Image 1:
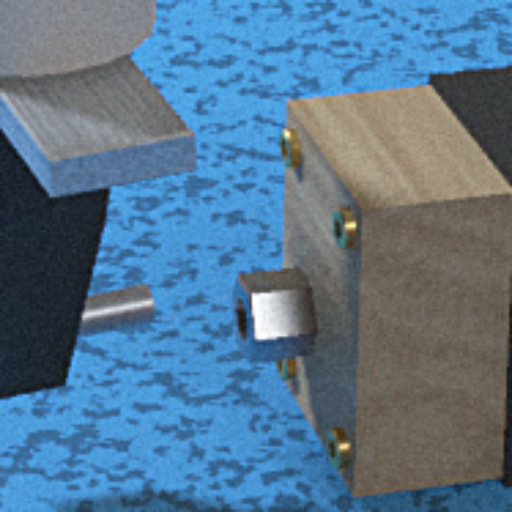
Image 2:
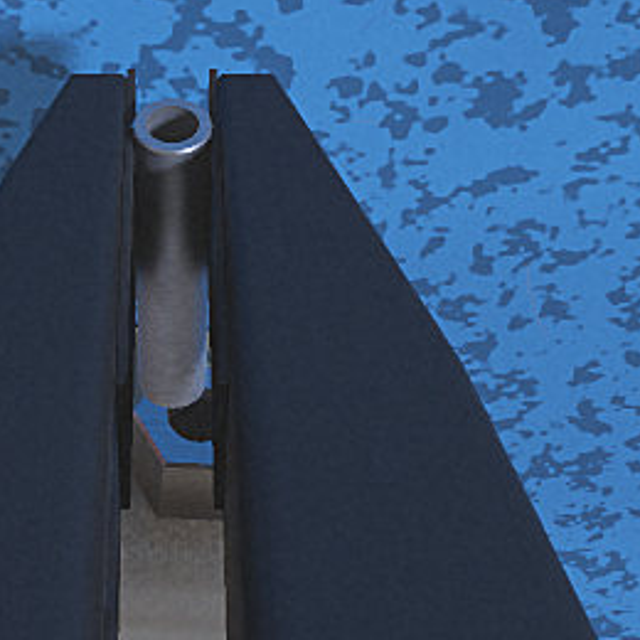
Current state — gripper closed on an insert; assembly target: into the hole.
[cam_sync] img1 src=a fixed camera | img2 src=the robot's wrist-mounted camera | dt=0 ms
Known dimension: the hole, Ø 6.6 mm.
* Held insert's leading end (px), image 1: x=148, y=303
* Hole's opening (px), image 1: x=241, y=319
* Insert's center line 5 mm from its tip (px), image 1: x=117, y=309
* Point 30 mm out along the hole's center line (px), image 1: x=53, y=342
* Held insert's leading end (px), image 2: x=172, y=379
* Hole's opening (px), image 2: x=198, y=413
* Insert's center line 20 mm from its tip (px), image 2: x=172, y=230
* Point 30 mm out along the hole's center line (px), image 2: x=229, y=224
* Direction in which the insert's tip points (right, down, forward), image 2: [0.00, 0.76, 0.65]
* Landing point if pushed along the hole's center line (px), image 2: x=159, y=472
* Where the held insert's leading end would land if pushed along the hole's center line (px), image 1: x=249, y=291
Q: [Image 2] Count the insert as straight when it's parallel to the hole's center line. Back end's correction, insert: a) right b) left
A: a
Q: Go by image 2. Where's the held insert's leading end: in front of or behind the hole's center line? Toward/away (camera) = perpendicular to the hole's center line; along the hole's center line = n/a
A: In front
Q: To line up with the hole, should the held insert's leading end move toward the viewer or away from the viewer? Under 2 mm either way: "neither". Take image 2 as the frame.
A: Away
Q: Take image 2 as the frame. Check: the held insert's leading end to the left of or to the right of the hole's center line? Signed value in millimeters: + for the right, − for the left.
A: -3
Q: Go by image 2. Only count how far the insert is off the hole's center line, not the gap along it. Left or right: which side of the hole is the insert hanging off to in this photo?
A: left
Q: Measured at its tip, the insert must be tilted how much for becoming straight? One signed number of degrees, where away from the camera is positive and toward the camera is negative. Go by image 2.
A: +2°
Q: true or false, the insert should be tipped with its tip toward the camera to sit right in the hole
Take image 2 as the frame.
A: false
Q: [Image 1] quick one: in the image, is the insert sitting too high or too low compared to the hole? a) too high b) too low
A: a
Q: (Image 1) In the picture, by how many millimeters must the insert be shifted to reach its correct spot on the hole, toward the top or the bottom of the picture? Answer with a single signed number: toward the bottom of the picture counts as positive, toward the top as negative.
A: +4 mm
